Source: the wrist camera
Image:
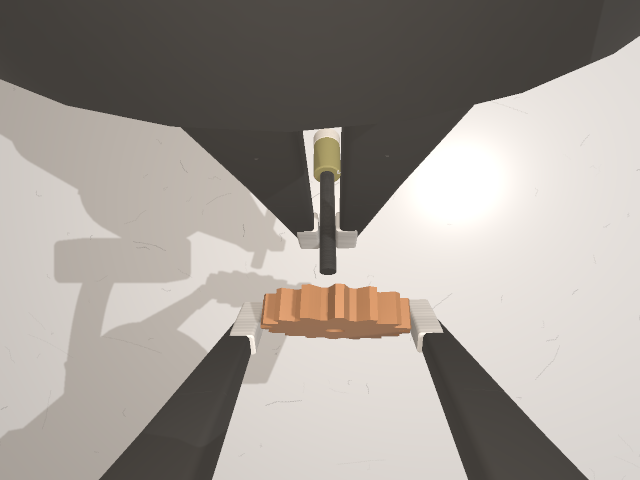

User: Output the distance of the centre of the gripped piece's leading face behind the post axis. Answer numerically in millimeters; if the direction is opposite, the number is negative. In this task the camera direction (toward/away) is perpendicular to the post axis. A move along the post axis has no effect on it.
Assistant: -2.2
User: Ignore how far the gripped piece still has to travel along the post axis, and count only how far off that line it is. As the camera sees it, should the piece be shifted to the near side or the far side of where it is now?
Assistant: the far side
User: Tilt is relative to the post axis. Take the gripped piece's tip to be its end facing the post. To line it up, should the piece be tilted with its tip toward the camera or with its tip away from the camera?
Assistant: Tilt it 6° with its tip away from the camera.
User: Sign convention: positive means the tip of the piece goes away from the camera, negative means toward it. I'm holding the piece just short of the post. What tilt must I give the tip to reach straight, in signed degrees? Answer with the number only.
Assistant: 6
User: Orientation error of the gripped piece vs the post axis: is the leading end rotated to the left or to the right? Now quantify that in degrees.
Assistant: right, 2 deg
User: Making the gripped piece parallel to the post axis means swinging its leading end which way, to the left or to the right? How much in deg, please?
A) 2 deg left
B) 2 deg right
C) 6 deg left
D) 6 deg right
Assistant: A
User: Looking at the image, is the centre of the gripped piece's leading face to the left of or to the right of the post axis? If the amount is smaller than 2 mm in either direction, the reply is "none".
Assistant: right
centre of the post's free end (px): (328, 271)
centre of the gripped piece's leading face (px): (335, 302)
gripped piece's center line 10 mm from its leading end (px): (335, 330)
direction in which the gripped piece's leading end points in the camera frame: [0.03, -0.91, 0.41]
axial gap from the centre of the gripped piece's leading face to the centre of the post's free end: 13.7 mm
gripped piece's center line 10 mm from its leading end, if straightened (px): (336, 330)
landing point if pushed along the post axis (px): (334, 269)
